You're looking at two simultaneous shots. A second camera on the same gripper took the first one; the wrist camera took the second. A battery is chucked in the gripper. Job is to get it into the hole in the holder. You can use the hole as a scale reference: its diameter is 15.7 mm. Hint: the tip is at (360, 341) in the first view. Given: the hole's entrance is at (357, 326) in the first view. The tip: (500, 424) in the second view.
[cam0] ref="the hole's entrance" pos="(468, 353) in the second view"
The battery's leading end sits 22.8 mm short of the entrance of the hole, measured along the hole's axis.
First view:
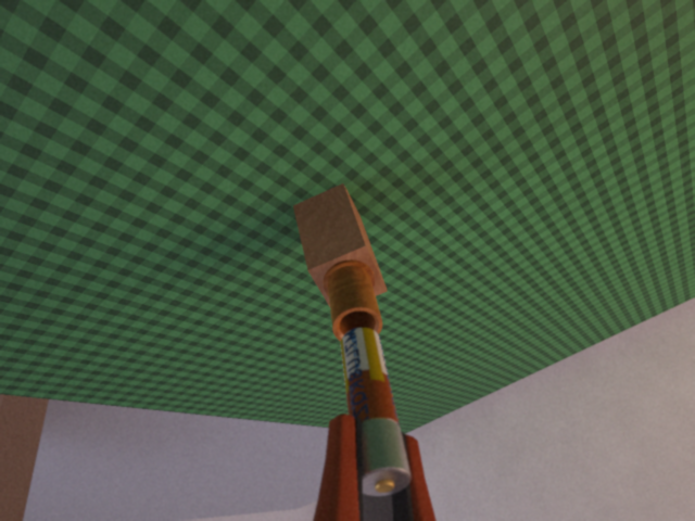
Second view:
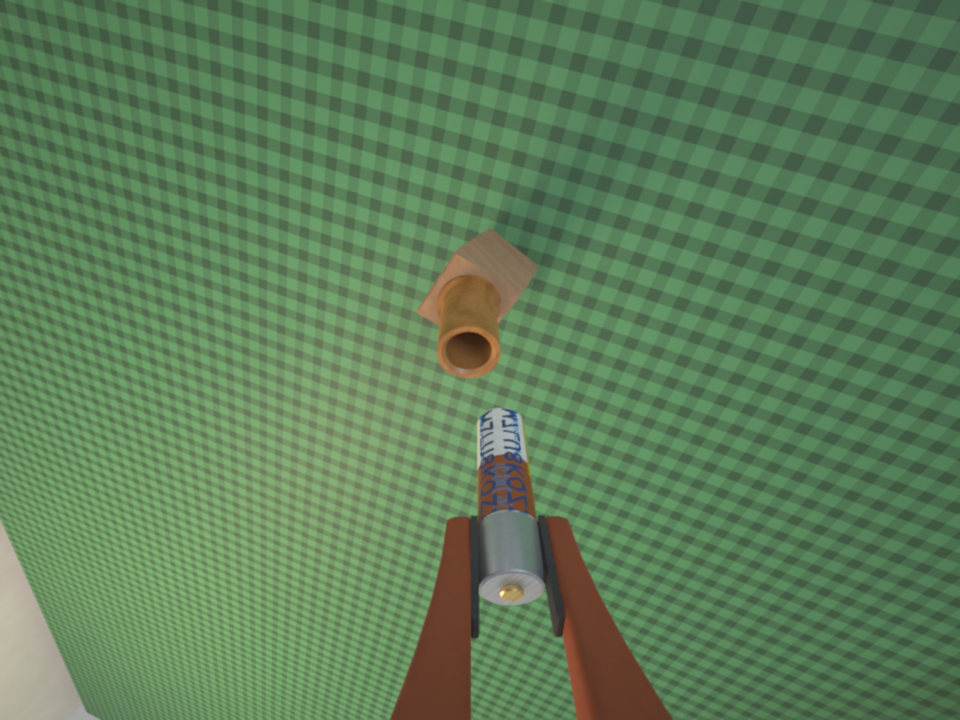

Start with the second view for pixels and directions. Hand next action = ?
Swing the battery's rear end 2° away from the viewer, pivoting on its tip. Shift the battery 9.3 mm to the left and 10.7 mm toward the viewer. Then push it straight in.

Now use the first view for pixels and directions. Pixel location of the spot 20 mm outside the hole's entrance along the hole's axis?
(364, 362)

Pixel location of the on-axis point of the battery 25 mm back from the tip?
(370, 400)

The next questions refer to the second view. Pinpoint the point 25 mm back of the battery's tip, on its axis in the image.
(505, 491)

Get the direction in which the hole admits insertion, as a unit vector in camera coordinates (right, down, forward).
[-0.02, -0.60, 0.80]

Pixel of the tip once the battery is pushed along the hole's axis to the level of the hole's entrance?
(496, 377)

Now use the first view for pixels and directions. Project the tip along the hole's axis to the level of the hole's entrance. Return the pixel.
(352, 301)

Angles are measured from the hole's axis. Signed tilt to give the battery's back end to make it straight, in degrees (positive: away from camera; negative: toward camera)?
-2°

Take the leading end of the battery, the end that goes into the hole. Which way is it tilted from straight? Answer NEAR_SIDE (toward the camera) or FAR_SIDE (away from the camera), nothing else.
NEAR_SIDE
